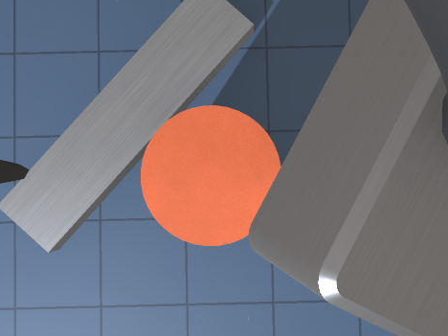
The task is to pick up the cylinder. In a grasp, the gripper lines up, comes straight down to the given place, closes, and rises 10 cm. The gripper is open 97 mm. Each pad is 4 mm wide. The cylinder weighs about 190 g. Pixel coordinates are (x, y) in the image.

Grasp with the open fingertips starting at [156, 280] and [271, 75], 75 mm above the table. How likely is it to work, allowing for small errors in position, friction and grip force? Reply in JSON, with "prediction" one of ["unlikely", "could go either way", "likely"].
{"prediction": "likely"}
